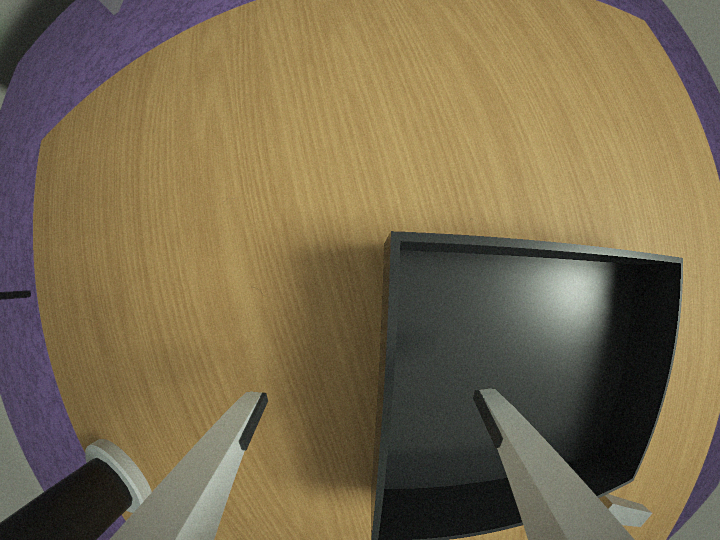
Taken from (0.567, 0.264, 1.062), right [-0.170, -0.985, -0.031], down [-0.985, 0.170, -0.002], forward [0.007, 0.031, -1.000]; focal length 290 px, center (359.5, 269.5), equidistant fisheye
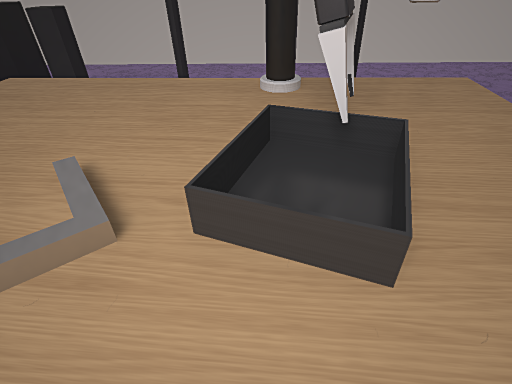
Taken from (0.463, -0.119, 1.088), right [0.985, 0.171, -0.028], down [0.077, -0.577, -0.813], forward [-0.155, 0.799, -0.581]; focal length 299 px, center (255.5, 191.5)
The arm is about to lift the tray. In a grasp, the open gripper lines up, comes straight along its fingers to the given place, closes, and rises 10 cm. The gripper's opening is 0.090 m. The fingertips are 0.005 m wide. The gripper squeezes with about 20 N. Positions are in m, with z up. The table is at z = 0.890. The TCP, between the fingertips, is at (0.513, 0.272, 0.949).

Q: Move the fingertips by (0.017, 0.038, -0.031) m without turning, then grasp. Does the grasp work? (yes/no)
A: no

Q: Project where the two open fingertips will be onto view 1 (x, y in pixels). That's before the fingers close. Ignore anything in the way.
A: (219, 349) and (379, 355)

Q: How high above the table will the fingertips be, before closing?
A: 0.028 m
